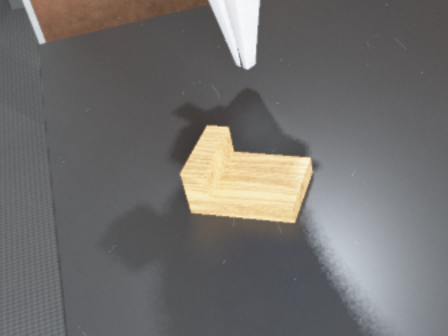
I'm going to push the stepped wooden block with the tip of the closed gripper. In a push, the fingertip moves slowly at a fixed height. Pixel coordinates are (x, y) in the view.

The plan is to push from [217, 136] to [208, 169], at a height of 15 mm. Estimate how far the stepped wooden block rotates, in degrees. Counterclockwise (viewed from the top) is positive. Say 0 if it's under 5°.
30
